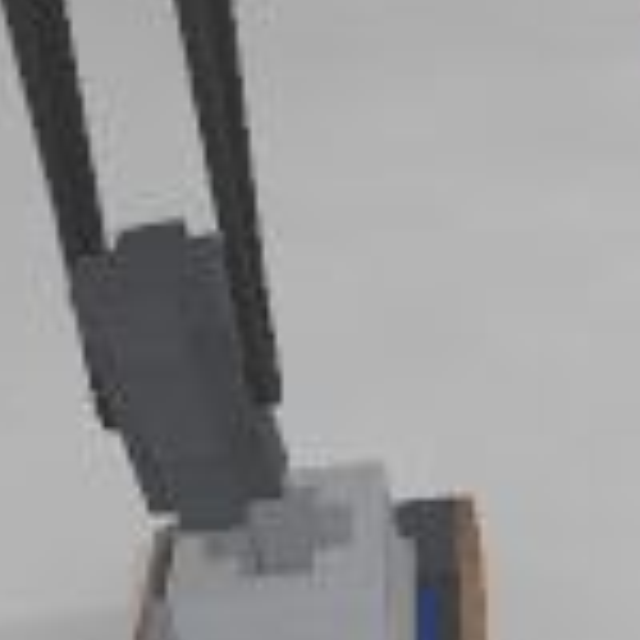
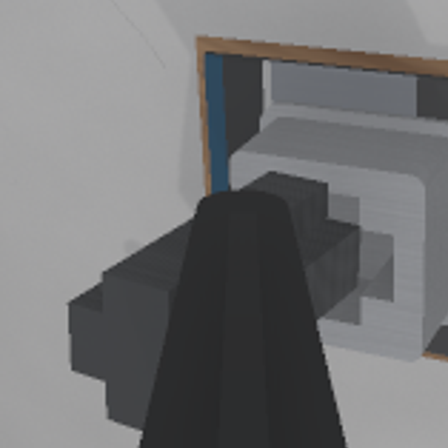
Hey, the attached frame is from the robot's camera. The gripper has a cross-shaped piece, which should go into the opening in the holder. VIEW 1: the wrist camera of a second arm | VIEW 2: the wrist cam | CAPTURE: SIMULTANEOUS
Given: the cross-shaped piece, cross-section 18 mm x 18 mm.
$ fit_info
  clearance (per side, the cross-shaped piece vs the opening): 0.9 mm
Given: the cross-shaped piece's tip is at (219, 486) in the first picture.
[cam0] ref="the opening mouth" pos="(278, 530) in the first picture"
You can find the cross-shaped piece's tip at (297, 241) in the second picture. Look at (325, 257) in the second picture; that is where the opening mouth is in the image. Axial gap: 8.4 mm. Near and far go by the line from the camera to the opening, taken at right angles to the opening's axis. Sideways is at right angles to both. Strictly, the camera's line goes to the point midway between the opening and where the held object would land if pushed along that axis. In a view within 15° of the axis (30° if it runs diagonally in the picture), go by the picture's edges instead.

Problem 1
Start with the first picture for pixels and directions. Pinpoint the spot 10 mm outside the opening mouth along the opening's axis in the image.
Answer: (264, 469)

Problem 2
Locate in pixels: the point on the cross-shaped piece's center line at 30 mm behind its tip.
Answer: (156, 304)

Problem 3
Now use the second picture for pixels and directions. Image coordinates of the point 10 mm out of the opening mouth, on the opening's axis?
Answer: (296, 289)

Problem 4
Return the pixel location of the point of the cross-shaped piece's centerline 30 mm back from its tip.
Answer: (168, 334)

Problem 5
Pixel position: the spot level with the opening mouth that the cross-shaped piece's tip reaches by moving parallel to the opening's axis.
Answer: (321, 215)

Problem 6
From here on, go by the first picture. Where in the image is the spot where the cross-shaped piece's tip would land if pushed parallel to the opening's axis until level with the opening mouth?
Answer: (231, 537)

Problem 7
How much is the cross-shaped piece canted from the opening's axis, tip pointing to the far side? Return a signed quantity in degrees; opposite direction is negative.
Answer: +4

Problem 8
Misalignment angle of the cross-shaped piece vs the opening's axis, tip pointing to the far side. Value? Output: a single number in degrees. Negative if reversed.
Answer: +4

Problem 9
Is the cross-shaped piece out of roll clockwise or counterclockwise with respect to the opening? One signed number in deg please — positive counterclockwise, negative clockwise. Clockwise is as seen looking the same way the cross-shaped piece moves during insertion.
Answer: -2

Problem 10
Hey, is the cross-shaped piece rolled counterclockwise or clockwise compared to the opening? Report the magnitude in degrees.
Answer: clockwise, 2°
